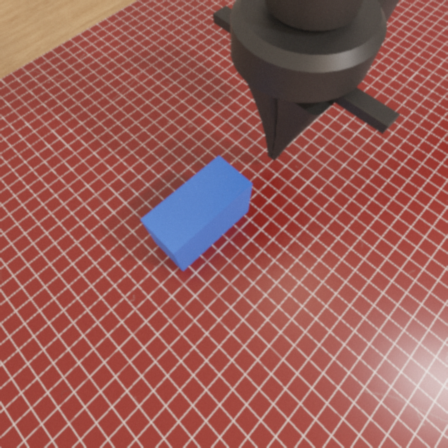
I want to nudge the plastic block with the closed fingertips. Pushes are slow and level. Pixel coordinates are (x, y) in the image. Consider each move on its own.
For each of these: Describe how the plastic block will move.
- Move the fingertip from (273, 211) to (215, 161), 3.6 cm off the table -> It slides, and turns counterclockwise by about 40° (seen from above).
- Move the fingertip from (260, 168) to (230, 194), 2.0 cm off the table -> It slides along with almost no turn.
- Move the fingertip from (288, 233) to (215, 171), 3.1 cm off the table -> It slides, and turns counterclockwise by about 40° (seen from above).
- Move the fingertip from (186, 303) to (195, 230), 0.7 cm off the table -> It slides, and turns clockwise by about 25° (seen from above).
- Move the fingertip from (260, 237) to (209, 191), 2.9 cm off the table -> It slides, and turns counterclockwise by about 35° (seen from above).
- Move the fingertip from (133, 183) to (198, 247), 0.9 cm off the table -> It slides, and turns counterclockwise by about 55° (seen from above).
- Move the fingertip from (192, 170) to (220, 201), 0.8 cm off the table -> It slides, and turns clockwise by about 35° (seen from above).
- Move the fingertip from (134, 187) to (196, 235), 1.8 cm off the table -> It slides, and turns counterclockwise by about 45° (seen from above).
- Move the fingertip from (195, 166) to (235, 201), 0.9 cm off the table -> It slides, and turns clockwise by about 40° (seen from above).
